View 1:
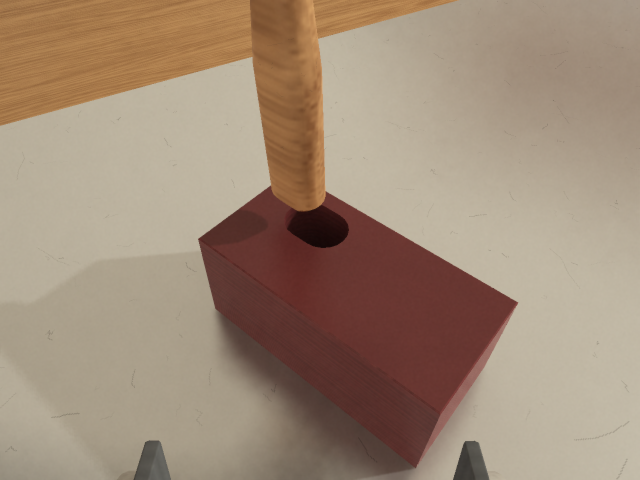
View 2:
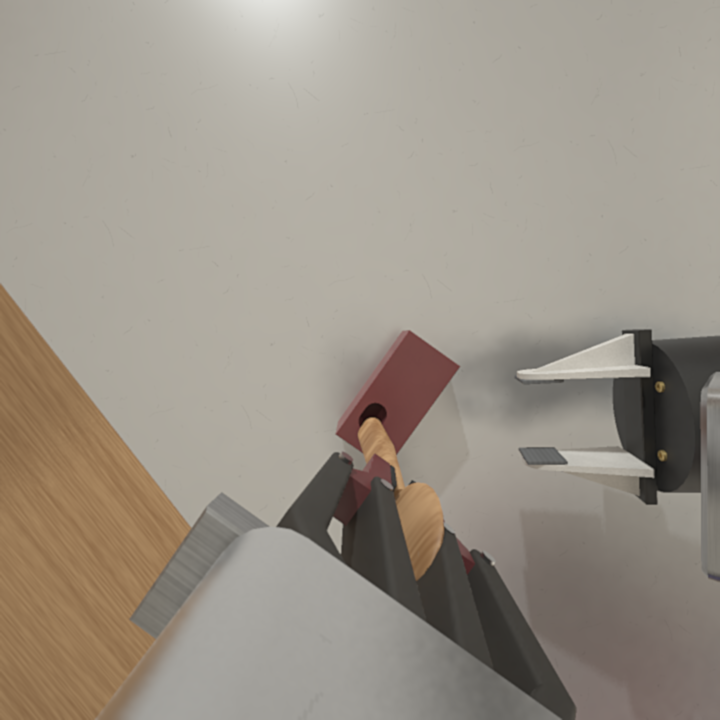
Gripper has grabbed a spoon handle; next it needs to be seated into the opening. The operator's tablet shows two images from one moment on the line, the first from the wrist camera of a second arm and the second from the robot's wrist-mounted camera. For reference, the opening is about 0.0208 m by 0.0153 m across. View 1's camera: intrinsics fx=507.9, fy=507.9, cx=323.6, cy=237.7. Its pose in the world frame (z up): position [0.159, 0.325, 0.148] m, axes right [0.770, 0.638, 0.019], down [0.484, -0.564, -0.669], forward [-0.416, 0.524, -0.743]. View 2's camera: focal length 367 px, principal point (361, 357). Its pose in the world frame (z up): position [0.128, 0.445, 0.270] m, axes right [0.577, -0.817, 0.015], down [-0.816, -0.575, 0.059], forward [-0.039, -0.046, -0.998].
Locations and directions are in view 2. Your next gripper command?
Tilt the spoon handle's back end 5° to the left, pivoting on its leading end. Move the spoon handle 2.6 mm to the right and 5.4 mm toward the top of the picture. Then slide it straight in.

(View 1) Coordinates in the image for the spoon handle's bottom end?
(299, 200)

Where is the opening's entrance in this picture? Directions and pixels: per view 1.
(316, 224)

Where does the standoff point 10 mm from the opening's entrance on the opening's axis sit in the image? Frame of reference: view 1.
(316, 200)

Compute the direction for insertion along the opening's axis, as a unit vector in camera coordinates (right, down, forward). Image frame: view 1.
[-0.02, 0.67, 0.74]

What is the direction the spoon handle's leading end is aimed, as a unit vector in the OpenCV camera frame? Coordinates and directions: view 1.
[0.02, 0.60, 0.80]

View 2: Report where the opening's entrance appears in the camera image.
(372, 417)

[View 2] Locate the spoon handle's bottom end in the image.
(369, 428)

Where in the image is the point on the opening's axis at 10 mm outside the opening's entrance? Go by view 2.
(373, 421)

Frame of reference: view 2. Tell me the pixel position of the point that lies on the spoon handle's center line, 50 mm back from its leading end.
(381, 457)

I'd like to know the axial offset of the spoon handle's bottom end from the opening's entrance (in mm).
7.0 mm

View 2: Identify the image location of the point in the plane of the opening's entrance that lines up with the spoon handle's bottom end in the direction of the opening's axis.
(368, 426)

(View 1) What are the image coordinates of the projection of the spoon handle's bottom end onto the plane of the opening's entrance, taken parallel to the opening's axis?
(299, 216)
